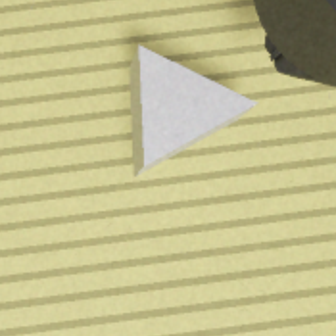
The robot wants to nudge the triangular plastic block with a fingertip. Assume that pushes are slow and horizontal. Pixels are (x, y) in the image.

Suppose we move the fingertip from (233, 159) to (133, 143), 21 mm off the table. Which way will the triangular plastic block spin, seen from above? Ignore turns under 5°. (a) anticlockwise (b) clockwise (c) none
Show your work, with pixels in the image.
In the image, it goes mostly left.
The center of mass is at (173, 113).
The push's line passes below the center of mass.
Pushing left, below the center of mass, turns it clockwise.
Answer: b
